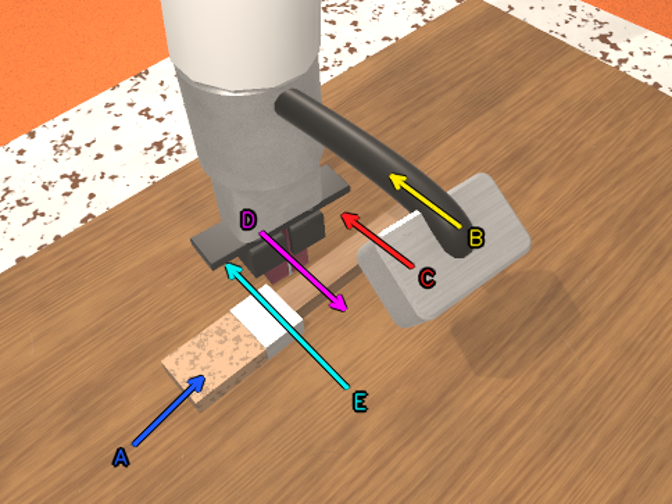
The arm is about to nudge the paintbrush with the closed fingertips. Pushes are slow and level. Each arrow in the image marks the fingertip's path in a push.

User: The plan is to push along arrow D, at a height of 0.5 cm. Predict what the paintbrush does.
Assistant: It slides, and turns clockwise by about 15° (seen from above).
